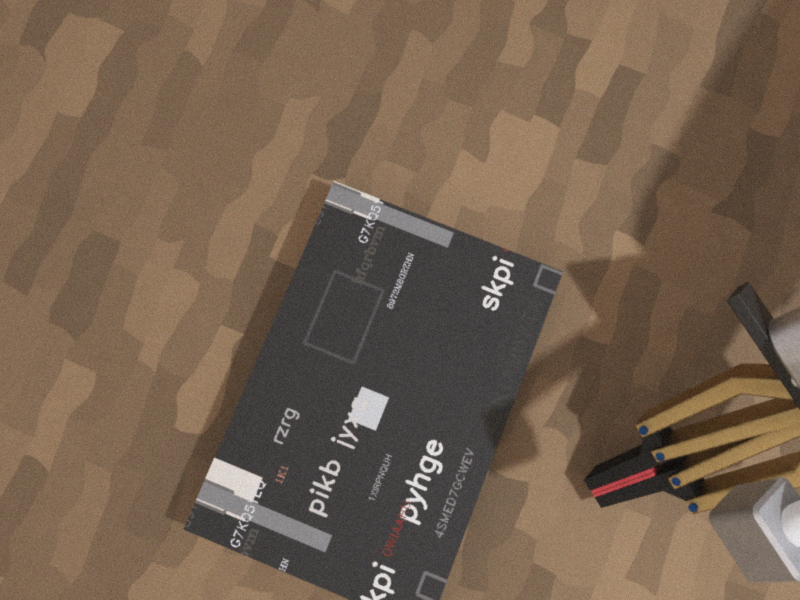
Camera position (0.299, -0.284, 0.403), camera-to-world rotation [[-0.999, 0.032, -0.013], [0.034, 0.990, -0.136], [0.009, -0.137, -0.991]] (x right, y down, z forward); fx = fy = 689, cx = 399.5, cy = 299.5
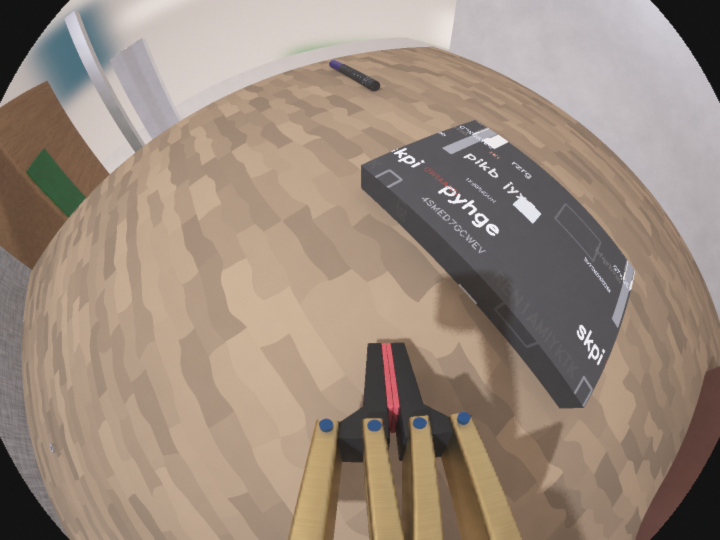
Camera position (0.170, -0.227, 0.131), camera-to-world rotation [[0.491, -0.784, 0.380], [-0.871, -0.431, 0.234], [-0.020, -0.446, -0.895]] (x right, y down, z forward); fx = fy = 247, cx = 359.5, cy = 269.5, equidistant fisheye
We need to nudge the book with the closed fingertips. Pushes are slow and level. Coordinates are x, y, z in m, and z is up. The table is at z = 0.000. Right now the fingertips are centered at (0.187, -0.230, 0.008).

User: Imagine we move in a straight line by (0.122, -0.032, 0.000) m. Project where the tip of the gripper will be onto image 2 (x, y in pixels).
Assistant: (499, 215)

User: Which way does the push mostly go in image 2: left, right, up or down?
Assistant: up

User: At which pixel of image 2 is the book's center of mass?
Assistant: (526, 227)

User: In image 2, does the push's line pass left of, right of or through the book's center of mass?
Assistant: Left of it

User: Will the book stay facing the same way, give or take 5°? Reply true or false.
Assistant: false
